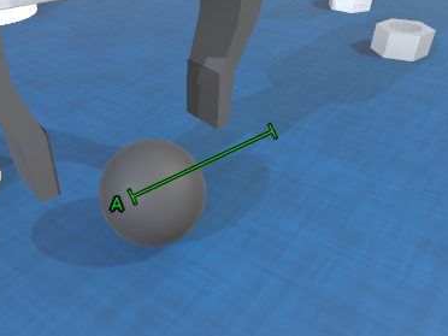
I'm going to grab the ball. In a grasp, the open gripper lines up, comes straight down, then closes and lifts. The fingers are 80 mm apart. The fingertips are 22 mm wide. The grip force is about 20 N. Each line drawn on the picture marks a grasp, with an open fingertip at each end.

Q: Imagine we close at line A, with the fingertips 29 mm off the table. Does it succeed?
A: No
